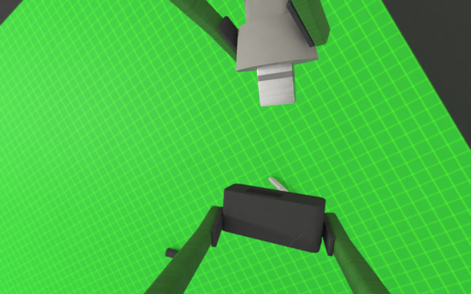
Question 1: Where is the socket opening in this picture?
(264, 192)
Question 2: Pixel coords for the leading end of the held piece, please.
(278, 104)
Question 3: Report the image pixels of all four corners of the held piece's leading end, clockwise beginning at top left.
(260, 106), (264, 105), (296, 102), (293, 103)
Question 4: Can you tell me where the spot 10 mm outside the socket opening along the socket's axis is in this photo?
(265, 173)
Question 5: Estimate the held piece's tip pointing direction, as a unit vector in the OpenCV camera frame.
[0.11, 0.98, 0.16]
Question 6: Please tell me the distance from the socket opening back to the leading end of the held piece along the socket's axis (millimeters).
44.2
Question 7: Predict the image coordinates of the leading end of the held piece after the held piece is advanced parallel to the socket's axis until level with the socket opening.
(271, 192)
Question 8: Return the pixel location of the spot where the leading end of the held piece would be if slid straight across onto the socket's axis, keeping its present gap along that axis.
(270, 104)
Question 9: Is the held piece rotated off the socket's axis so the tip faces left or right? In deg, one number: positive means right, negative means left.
+9
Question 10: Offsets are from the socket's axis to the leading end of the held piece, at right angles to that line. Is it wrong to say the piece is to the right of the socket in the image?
No
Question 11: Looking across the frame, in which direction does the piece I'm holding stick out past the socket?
To the right.
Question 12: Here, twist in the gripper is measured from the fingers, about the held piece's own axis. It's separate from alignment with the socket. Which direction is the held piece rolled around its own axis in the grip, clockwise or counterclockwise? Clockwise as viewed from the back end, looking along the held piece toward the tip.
counterclockwise
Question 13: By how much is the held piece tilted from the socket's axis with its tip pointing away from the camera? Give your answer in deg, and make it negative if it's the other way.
+4
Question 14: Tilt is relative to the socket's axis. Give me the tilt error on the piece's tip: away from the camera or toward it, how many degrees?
Away from the camera, 4°
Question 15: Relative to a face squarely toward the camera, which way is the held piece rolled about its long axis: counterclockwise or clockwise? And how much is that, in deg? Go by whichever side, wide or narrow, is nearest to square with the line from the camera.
15 degrees clockwise
